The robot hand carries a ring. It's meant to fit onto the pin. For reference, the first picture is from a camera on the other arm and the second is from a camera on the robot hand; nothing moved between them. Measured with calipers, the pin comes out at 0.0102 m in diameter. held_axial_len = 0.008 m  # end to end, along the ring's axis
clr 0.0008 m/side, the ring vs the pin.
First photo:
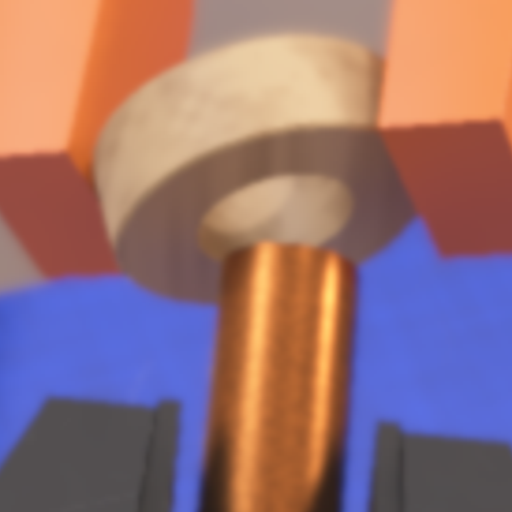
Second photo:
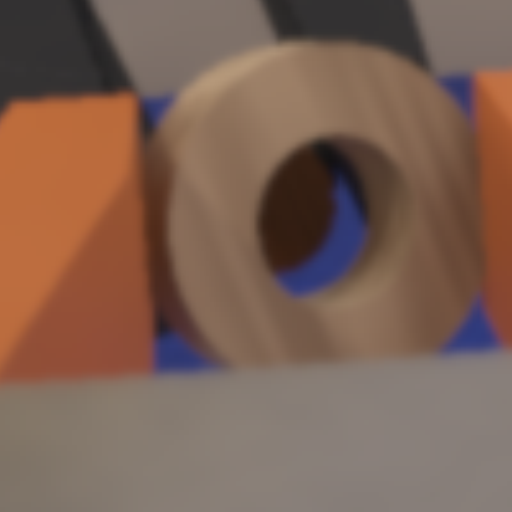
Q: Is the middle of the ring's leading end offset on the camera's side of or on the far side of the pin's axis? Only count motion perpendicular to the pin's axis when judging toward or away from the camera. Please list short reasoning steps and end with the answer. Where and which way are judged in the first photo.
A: Leading end at [275, 220], pin at [291, 271]
Gap along the axis ≈ 4.2 mm
Pushed straight on, it lands at [270, 274]
Its miss has a component of 4.4 px away from the camera
Scale that way ≈ 5.5 px/mm
Offset = 4.4 / 5.5 = 0.8 mm
Final answer: Far side
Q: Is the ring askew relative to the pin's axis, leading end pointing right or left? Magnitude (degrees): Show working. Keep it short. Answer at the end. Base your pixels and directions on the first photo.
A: Leading end at [275, 220]
10 mm back along its center line: [242, 110]
If it were straight, that would be at [286, 100]
The difference has a component of 43.3 px left
At about 13.19 px/mm, that's 43.3 / 13.19 = 3.3 mm
Its tail end leans asin(3.3 / 10) = 19° that way, so its leading end points right
Final answer: 19° right
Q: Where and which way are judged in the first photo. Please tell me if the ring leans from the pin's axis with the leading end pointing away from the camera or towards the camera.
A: Towards
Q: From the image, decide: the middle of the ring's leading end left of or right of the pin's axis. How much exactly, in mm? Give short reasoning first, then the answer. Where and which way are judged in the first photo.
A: Leading end at [275, 220], pin at [291, 271]
Gap along the axis ≈ 4.2 mm
Pushed straight on, it lands at [270, 274]
Its miss has a component of 20.3 px left
Scale that way ≈ 13.83 px/mm
Offset = 20.3 / 13.83 = 1.5 mm
Final answer: 1.5 mm left
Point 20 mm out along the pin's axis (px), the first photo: [312, 31]
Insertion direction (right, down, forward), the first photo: [-0.10, 0.86, -0.51]
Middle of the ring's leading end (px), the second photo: [292, 214]
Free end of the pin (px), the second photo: [267, 207]
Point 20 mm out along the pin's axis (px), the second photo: [277, 237]
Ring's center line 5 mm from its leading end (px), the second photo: [320, 219]
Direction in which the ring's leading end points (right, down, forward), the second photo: [-0.37, -0.06, 0.93]
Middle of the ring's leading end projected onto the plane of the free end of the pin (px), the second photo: [290, 208]
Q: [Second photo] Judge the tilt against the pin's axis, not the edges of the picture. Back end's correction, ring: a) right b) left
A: b
